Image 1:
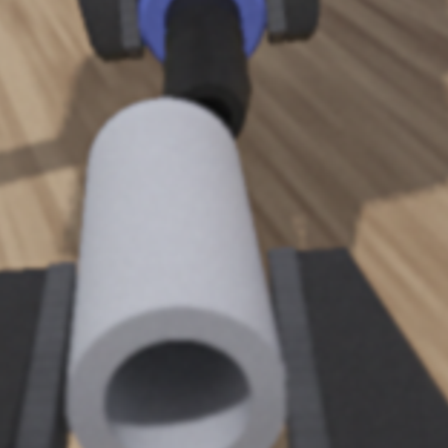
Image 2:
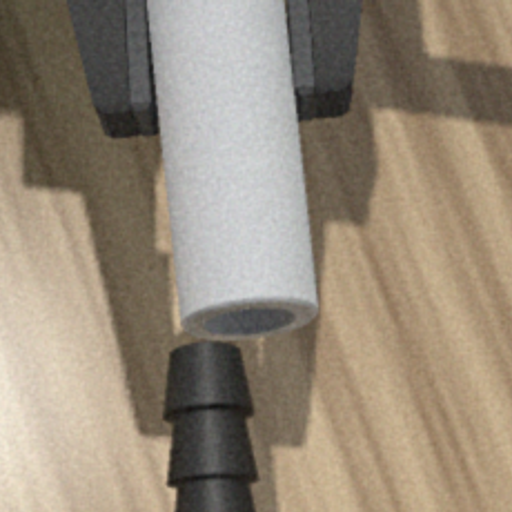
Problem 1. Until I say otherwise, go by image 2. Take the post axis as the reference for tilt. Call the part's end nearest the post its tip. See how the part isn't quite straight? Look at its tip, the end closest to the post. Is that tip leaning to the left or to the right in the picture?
Right

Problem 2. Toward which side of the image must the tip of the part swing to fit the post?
Left

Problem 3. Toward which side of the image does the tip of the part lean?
Right

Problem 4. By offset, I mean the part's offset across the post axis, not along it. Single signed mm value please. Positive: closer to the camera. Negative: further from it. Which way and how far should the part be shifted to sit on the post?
2.4

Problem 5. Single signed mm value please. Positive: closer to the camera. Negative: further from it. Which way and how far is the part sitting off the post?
-2.4

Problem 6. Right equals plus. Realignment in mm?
-3.9 mm

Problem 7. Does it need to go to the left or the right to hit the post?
left

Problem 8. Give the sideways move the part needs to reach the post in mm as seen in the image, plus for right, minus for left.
-3.9 mm

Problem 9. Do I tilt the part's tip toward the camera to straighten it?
Yes.

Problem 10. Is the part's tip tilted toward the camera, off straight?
No.
